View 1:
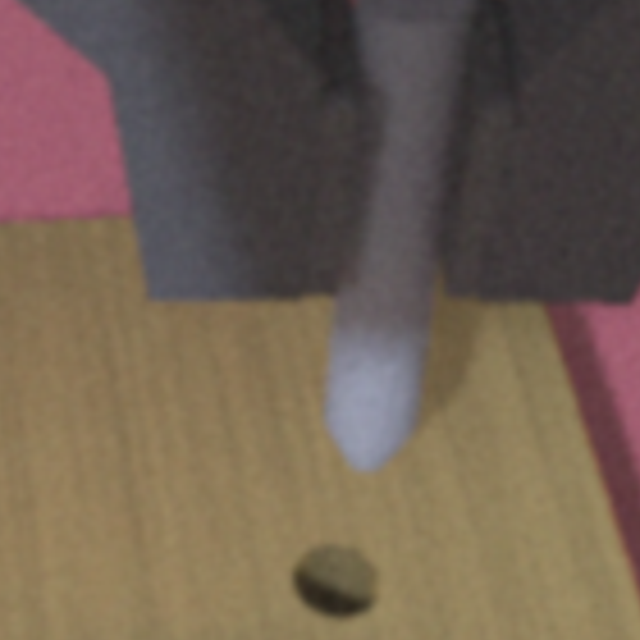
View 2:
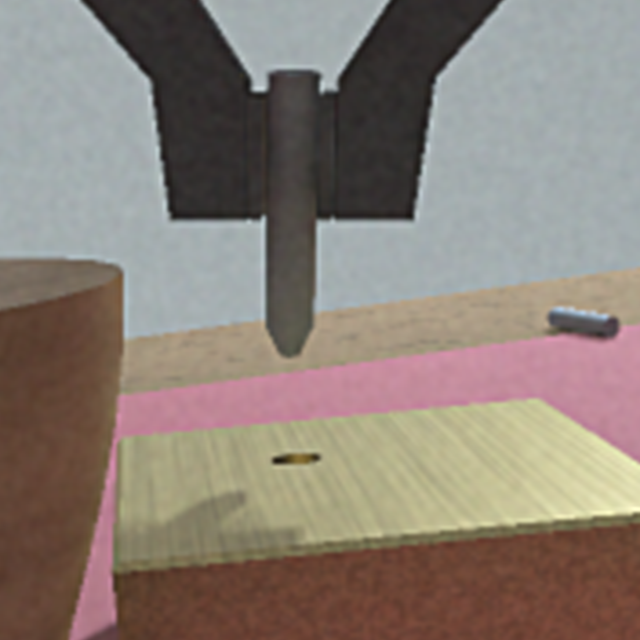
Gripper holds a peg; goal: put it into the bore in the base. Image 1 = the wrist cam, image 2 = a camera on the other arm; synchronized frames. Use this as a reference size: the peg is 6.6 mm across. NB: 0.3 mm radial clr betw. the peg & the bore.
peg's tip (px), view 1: (366, 458)
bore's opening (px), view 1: (337, 581)
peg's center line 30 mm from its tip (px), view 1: (406, 78)
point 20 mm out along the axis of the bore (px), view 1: (382, 418)
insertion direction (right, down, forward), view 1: [-0.08, 0.49, 0.87]
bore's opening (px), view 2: (296, 459)
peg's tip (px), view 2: (289, 354)
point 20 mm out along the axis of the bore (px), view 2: (286, 311)
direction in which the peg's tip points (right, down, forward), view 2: [0.01, 0.89, 0.45]
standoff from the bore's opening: 14 mm
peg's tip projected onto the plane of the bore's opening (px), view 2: (296, 460)
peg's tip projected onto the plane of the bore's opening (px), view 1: (335, 571)
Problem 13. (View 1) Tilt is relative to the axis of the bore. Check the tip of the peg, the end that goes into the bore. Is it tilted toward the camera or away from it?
Toward the camera
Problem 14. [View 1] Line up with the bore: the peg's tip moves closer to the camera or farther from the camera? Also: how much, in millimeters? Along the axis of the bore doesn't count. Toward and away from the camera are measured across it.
closer, 1 mm
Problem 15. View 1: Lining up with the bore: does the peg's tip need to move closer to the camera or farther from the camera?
closer
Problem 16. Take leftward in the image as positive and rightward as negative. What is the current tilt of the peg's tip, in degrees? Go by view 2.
4°
